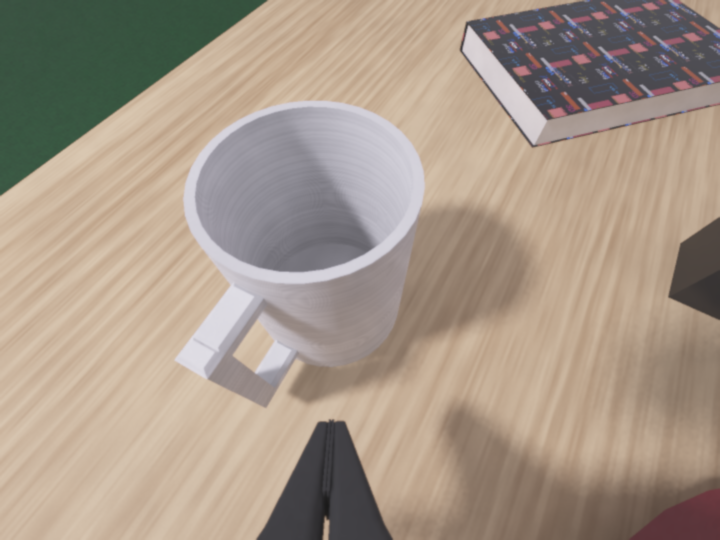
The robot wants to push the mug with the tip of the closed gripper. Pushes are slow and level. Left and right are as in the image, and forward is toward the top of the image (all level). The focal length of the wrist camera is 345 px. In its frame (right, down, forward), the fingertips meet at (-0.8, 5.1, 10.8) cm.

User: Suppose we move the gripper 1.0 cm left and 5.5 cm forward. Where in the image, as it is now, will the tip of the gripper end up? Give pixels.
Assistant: (311, 277)

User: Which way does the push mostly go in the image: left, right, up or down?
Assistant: up

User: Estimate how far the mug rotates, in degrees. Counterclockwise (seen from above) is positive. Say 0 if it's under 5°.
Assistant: 0

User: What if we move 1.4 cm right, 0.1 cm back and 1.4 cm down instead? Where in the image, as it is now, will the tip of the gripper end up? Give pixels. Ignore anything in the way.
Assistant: (377, 437)

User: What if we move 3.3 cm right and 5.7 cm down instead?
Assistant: (415, 440)

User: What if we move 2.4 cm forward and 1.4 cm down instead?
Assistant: (338, 367)

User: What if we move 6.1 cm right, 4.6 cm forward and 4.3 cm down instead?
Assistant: (469, 334)

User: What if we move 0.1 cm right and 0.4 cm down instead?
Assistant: (336, 433)

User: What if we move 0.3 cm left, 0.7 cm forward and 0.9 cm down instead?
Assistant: (325, 411)

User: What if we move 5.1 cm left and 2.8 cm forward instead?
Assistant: (192, 344)
